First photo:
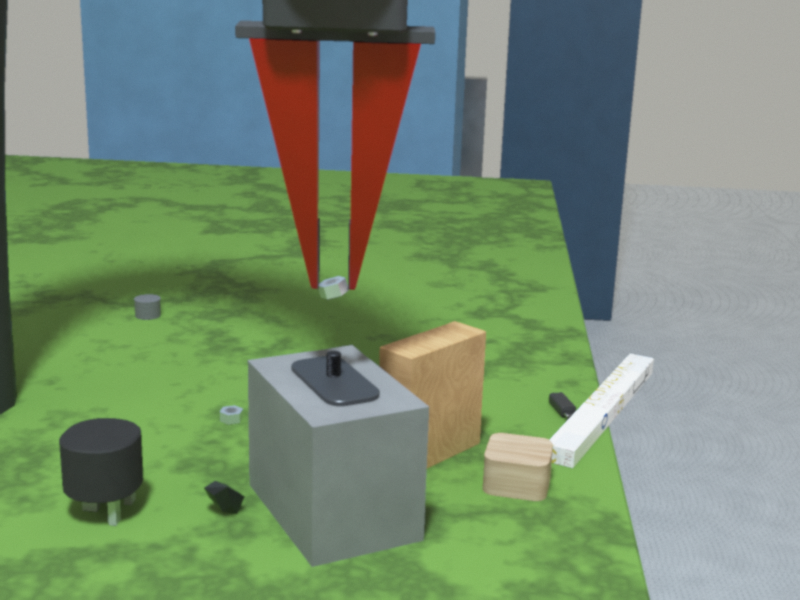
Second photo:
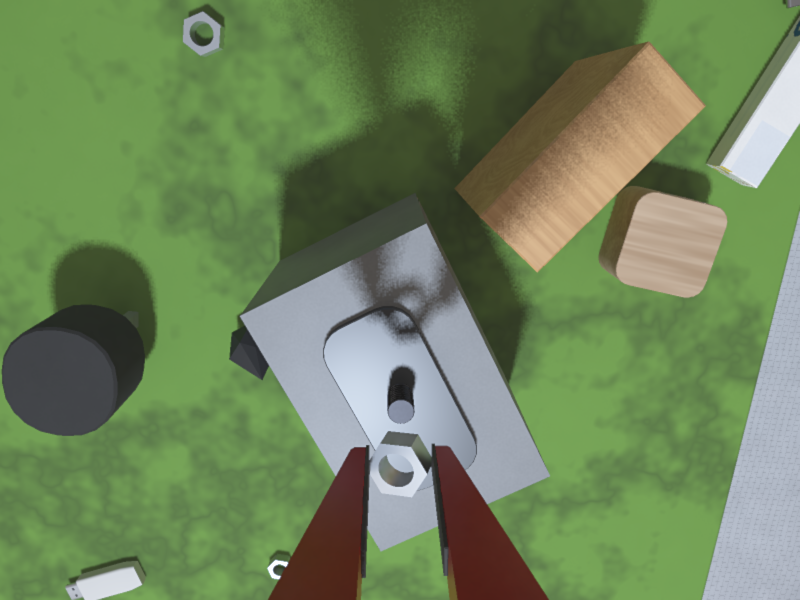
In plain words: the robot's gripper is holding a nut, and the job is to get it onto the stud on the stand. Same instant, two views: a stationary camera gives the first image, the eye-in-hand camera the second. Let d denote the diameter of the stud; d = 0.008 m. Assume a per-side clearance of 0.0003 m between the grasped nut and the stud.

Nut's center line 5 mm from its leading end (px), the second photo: (398, 466)
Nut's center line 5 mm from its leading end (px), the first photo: (332, 284)
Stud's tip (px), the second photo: (401, 411)
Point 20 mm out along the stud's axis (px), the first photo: (334, 316)
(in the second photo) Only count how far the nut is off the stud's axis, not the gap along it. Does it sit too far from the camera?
No.
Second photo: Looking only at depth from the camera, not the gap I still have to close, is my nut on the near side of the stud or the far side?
It's on the near side.
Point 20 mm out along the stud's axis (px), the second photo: (402, 446)
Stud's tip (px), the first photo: (333, 353)
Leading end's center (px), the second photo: (403, 456)
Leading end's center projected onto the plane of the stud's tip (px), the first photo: (334, 350)
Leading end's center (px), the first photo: (335, 294)
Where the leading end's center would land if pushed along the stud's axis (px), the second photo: (401, 401)
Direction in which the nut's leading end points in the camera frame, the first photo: [0.26, 0.92, 0.29]
